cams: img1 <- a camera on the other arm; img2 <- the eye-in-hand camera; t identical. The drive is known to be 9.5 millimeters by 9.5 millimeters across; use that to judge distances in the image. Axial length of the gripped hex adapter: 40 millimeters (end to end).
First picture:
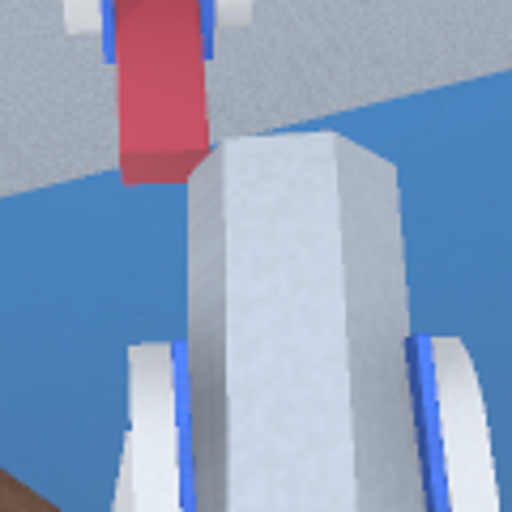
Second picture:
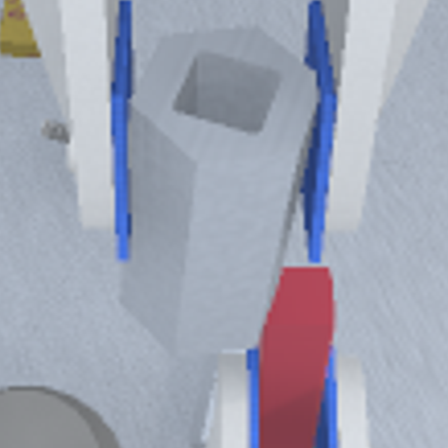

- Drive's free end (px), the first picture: (164, 167)
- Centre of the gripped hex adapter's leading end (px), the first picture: (289, 169)
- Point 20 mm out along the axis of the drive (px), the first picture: (175, 355)
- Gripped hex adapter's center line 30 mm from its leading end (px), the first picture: (301, 463)
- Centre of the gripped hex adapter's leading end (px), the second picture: (199, 293)
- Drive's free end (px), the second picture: (298, 295)
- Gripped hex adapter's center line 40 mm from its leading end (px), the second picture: (228, 92)
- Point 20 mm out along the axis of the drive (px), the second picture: (310, 202)
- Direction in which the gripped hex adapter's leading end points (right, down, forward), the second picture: [-0.03, 0.63, 0.78]
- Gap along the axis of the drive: 1 mm
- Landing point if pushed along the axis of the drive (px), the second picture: (199, 297)
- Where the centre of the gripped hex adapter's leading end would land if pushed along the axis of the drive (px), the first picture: (288, 162)
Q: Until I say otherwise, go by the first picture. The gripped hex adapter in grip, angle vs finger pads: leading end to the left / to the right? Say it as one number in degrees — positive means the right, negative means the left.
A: +3.7
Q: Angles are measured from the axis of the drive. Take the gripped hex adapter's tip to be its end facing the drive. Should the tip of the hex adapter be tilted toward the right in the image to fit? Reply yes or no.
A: no
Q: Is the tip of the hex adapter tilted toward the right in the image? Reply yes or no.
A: yes
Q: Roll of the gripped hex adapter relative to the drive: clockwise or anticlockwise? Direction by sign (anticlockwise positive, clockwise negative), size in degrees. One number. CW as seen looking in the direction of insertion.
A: -18.1
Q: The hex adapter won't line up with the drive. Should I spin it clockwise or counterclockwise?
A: Spin it 18.1° counterclockwise.
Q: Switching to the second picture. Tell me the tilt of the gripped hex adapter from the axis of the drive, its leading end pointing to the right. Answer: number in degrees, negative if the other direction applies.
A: -3.8
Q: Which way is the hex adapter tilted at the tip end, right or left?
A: Left
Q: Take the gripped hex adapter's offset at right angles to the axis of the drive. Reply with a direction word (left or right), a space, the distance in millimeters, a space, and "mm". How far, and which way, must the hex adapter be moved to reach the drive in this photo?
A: right 13 mm
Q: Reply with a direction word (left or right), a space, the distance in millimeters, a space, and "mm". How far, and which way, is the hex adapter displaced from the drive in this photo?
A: left 13 mm
